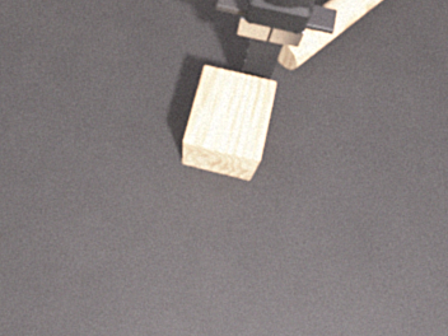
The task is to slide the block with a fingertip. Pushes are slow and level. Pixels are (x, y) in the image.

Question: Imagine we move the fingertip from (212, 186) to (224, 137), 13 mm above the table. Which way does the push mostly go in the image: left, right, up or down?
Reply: up

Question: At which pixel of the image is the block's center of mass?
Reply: (227, 124)

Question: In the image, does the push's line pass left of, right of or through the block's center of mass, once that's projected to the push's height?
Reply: Through it

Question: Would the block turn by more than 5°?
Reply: No
